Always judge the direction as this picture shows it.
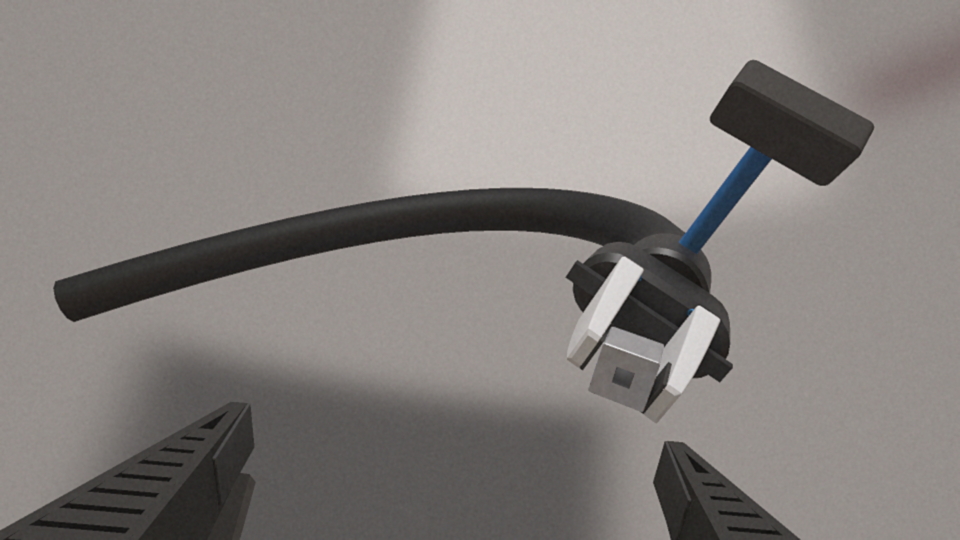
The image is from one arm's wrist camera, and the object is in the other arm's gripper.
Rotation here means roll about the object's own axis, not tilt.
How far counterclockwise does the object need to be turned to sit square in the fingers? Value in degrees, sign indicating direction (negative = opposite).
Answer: -16
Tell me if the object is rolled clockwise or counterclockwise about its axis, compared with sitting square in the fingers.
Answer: counterclockwise
